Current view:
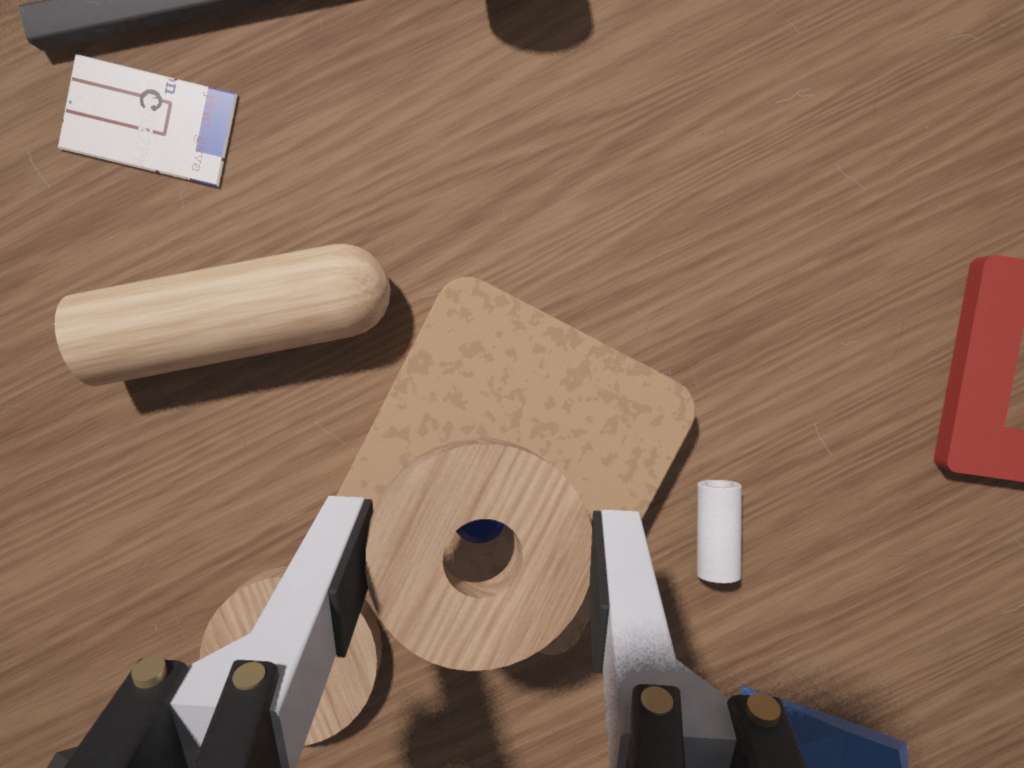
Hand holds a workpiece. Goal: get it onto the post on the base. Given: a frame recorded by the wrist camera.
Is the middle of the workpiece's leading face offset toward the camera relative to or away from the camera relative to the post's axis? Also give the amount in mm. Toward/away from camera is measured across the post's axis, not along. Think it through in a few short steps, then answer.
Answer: Leading end at (477, 545), post at (478, 518)
Gap along the axis ≈ 5.9 mm
Pushed straight on, it lands at (477, 537)
Its miss has a component of 18.5 px away from the camera
Scale that way ≈ 4.46 px/mm
Offset = 18.5 / 4.46 = 4.1 mm
So: Away, 4.1 mm

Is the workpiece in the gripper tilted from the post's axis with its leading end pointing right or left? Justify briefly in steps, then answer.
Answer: Leading end at (477, 545)
10 mm back along its center line: (483, 560)
If it were straight, that would be at (476, 560)
The difference has a component of 7.7 px right
At about 5.04 px/mm, that's 7.7 / 5.04 = 1.5 mm
Its back end leans asin(1.5 / 10) = 9° that way, so its leading end points left
So: Left
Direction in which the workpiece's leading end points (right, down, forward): [-0.18, -0.07, 0.98]
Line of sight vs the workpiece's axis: 19°
